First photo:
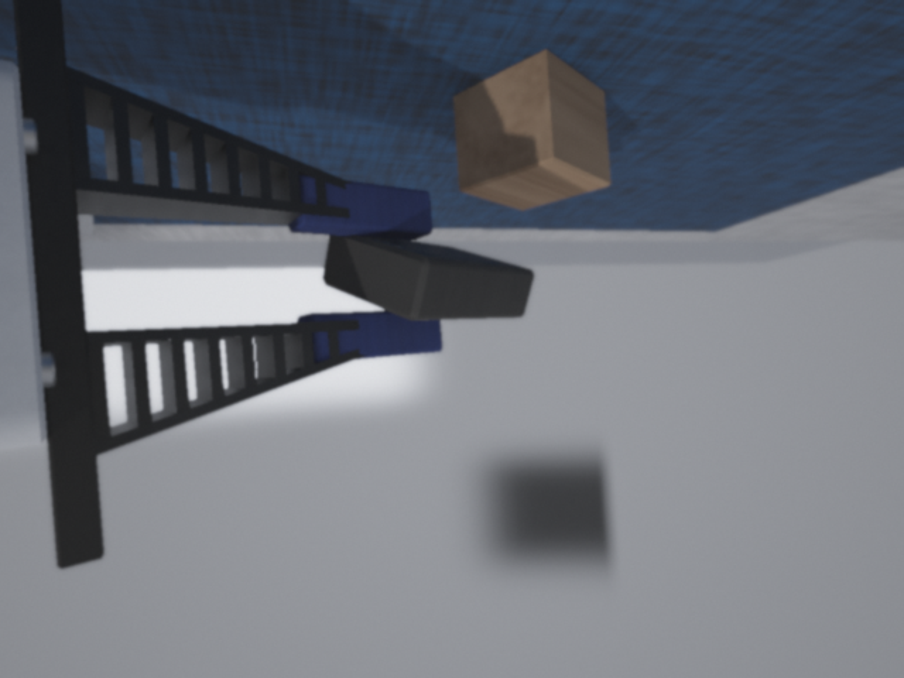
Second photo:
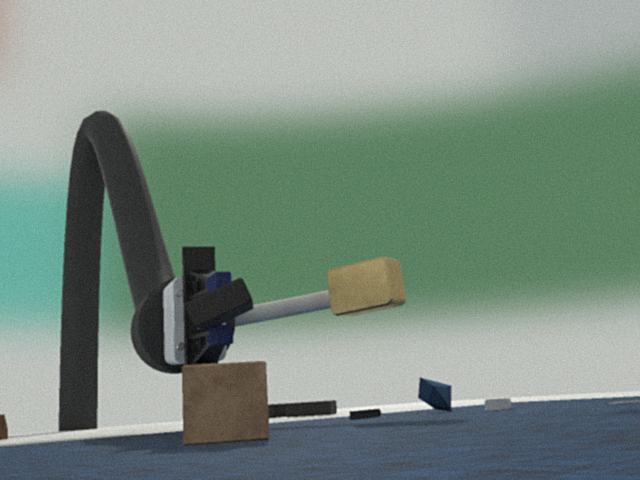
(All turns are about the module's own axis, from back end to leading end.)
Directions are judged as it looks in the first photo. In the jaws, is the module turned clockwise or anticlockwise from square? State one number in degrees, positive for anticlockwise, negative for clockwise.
-22

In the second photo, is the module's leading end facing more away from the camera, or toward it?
Toward
